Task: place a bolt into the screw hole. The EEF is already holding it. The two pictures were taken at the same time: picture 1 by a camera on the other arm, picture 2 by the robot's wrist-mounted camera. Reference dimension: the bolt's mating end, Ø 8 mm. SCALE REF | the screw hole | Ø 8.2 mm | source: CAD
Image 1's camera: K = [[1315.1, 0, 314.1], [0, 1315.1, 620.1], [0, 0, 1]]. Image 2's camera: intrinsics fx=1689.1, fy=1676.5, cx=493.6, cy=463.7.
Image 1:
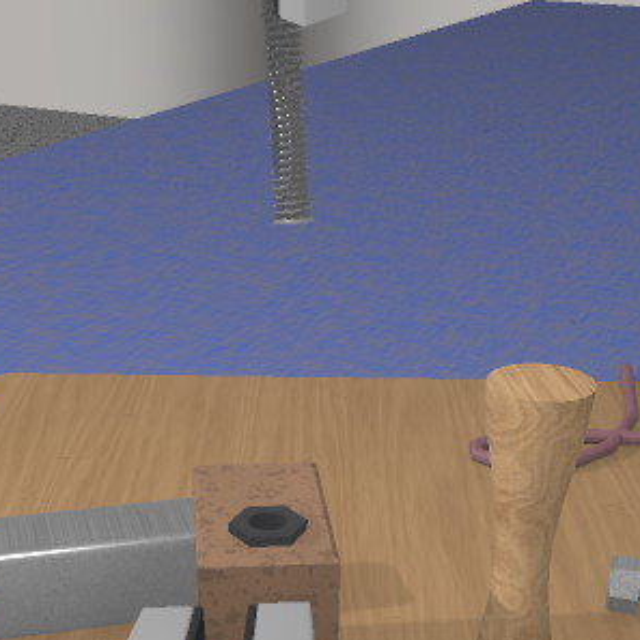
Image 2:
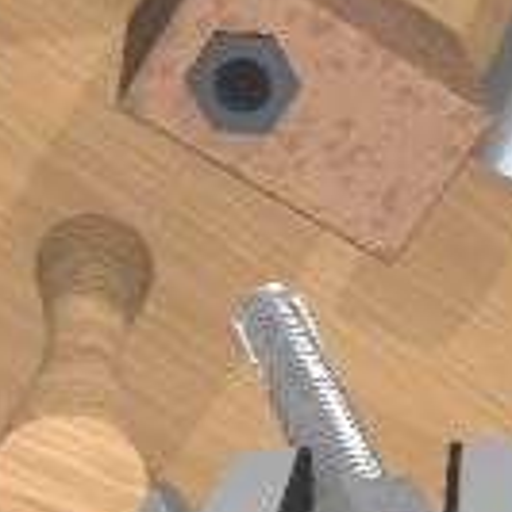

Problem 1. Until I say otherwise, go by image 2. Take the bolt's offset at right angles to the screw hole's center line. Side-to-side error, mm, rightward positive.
1.1 mm

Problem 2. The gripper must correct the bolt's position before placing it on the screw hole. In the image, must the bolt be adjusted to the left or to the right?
To the left

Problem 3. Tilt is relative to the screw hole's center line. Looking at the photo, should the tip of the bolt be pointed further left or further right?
It should be pointed further right.

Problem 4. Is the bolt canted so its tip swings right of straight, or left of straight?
Left

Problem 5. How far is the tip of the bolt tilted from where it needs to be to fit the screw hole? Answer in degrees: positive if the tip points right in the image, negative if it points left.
-10°

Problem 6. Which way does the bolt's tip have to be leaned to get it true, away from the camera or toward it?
Away

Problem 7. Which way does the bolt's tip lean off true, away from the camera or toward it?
Toward

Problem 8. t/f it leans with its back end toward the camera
false

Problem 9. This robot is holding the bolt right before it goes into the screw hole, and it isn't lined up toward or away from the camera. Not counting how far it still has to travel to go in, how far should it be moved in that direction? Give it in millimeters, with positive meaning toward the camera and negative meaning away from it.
+7.6 mm

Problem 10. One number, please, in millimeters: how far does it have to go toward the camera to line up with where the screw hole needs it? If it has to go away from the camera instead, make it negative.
+7.6 mm
